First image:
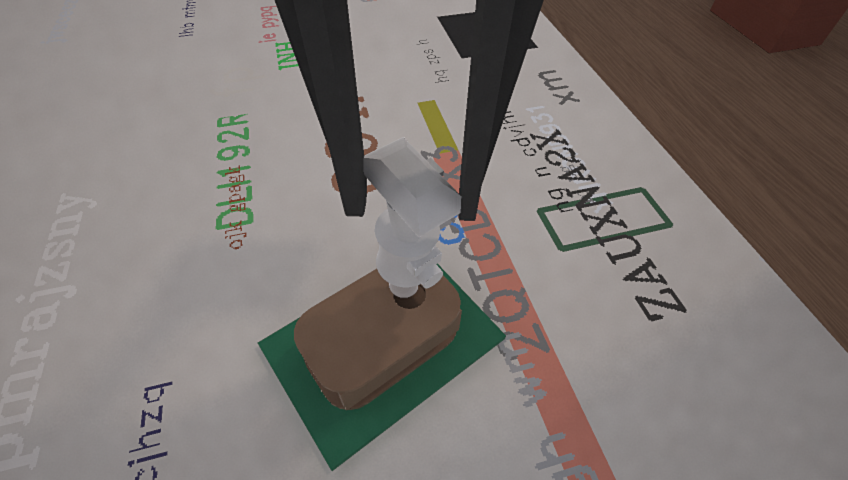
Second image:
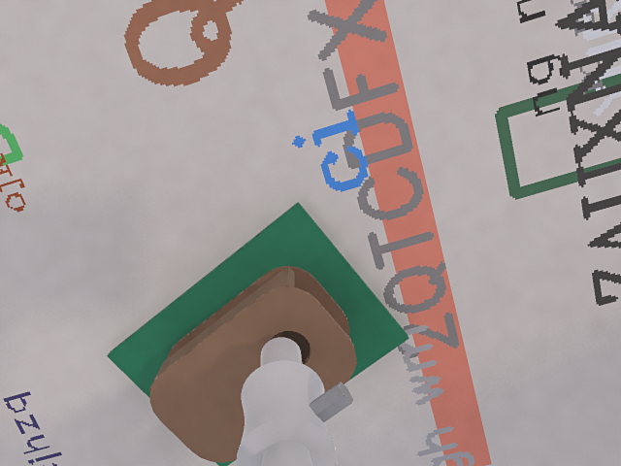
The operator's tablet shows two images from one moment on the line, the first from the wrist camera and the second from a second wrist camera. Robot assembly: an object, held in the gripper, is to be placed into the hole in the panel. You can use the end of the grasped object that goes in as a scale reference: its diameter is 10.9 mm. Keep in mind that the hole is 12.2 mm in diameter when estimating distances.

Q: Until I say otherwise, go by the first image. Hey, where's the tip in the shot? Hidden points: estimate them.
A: [403, 285]
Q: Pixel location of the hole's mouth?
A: [409, 294]
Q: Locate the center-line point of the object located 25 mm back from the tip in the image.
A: [406, 249]
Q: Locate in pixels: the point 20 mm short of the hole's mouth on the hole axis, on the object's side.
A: [408, 263]
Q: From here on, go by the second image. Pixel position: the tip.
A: [280, 353]
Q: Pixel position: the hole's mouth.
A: [288, 351]
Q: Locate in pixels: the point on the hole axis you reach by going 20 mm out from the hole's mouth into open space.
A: [287, 392]
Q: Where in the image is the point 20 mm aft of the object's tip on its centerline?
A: [283, 403]
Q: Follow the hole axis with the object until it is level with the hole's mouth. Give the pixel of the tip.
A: [281, 346]
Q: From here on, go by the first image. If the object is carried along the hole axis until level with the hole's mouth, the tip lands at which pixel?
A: [404, 290]
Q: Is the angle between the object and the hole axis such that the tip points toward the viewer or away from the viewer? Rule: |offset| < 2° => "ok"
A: Away
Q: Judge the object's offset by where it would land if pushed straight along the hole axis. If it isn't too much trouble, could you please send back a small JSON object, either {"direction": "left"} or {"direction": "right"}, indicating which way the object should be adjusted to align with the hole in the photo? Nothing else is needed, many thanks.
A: {"direction": "right"}
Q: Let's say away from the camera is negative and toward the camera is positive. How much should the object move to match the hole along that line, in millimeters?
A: +1.7 mm
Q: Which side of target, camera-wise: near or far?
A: Far.
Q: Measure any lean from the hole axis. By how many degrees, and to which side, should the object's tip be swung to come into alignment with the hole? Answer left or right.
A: 3.1 degrees, right
